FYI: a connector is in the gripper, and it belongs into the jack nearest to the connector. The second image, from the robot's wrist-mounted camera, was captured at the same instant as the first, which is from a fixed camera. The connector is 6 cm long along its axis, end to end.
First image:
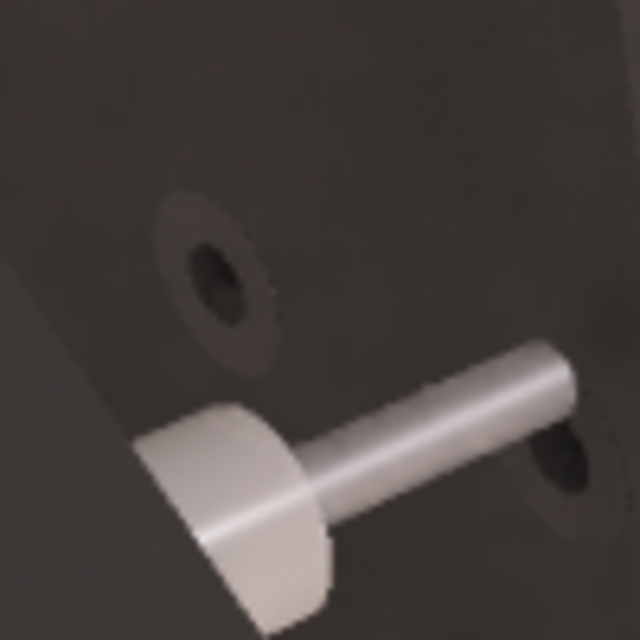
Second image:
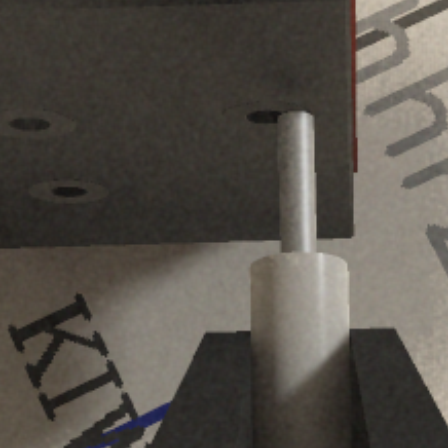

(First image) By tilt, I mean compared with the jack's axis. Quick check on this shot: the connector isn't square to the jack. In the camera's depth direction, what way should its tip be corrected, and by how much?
Toward the camera, 2°
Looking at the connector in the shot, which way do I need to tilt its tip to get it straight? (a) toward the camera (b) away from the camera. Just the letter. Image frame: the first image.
a
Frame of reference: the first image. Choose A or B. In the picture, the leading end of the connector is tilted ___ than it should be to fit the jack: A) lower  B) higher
A
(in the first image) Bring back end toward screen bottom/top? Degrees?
Toward screen bottom, 3°
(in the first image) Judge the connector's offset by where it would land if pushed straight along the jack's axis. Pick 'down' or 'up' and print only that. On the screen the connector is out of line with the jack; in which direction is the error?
up
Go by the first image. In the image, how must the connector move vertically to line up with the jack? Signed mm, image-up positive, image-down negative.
-3.3 mm
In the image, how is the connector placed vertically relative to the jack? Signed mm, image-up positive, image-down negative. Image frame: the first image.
+3.3 mm
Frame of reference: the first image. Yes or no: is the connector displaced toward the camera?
Yes
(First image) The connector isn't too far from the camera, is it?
No, it isn't.
